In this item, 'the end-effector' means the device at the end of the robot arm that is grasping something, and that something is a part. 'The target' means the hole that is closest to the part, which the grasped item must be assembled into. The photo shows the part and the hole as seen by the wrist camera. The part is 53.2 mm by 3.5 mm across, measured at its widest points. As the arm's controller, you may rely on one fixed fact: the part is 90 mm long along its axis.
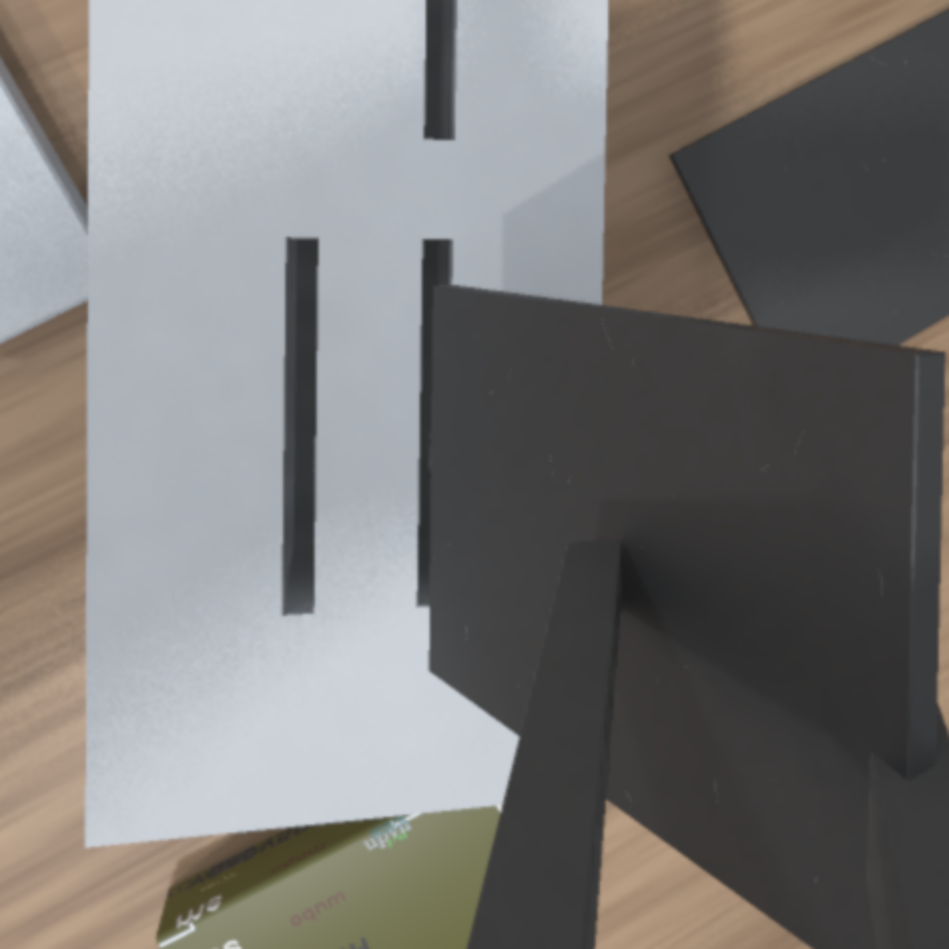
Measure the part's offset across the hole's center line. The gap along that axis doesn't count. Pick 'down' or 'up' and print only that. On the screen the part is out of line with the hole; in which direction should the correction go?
up
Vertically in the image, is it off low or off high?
Low
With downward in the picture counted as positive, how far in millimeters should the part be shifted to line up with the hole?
-5.3 mm
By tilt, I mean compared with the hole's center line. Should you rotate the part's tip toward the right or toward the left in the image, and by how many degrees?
Toward the right, 21°
